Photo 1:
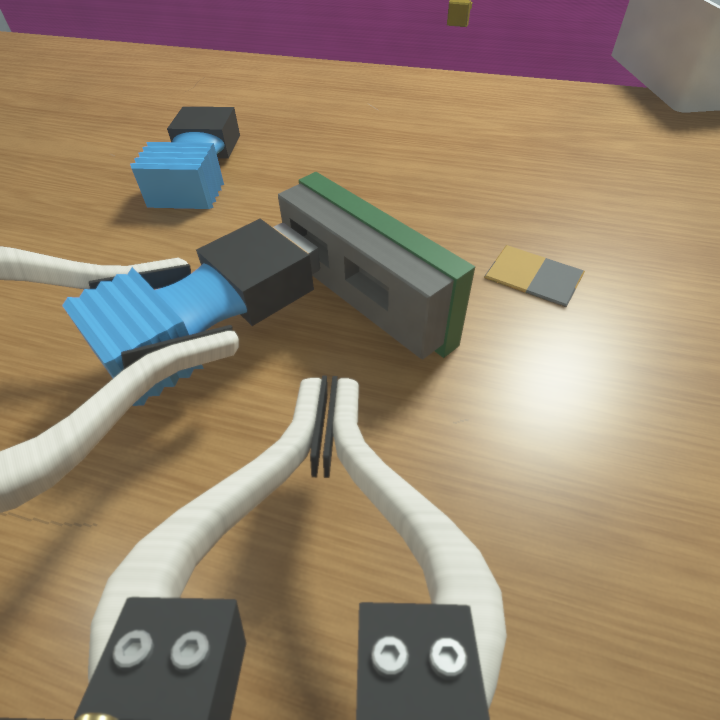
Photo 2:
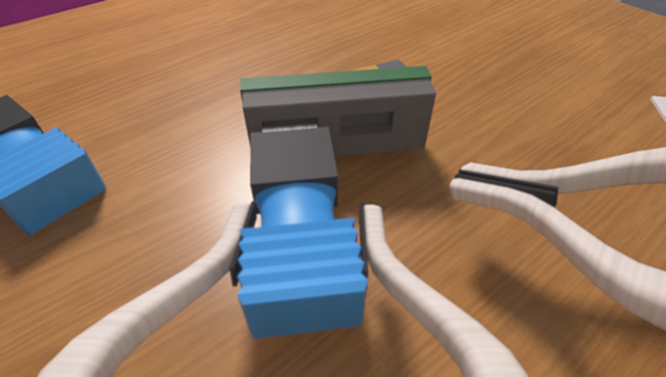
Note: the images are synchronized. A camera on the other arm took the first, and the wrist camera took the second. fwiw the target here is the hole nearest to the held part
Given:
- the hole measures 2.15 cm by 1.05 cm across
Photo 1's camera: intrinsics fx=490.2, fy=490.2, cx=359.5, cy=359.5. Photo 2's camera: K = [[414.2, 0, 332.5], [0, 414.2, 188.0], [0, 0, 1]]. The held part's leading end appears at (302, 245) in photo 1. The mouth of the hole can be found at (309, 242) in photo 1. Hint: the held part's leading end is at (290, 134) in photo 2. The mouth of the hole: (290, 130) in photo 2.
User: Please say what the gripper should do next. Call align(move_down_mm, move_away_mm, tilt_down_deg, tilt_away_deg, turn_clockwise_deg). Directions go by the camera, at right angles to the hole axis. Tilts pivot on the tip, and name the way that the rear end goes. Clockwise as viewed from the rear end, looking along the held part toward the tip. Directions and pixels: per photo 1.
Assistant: align(0.4, -0.1, 0, 0, 0)
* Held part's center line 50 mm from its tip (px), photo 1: (176, 313)
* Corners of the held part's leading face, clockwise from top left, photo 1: (284, 223), (318, 247), (320, 268), (287, 243)
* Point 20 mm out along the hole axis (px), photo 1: (263, 267)
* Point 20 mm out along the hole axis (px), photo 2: (294, 164)
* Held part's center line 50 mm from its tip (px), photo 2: (299, 238)
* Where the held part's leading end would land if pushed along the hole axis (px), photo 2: (289, 129)
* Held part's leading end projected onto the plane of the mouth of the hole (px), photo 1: (308, 242)
